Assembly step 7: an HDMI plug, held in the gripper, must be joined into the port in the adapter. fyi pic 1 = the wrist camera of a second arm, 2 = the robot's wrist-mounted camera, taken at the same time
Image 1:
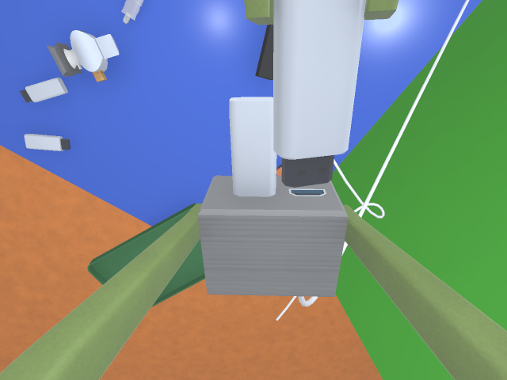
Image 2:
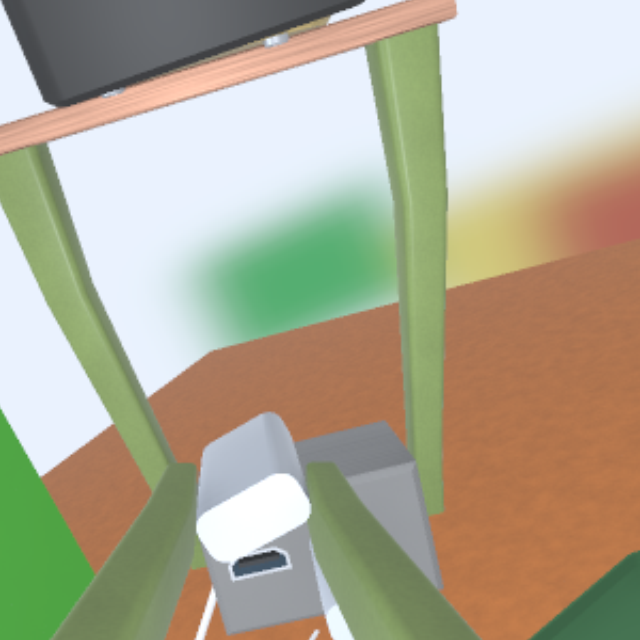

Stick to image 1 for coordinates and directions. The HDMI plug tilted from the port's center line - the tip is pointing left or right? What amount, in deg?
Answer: 1.2° right
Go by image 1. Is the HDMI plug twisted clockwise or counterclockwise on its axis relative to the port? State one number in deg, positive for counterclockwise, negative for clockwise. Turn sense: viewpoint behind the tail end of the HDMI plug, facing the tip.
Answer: 16.1
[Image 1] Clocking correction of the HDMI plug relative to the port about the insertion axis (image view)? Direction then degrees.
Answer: CW 16.1 deg
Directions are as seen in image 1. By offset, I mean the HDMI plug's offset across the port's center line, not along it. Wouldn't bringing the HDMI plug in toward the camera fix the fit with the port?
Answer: No
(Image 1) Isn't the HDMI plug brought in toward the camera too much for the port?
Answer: Yes
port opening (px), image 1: (307, 192)
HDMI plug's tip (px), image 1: (308, 182)
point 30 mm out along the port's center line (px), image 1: (313, 125)
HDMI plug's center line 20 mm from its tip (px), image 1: (312, 108)
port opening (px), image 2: (258, 562)
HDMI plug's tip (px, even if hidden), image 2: (245, 436)
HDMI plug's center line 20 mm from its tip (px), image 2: (248, 463)
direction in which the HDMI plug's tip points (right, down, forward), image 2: [0.04, -0.24, 0.97]
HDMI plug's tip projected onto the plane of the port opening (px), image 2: (245, 411)
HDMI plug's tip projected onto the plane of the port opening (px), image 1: (302, 252)
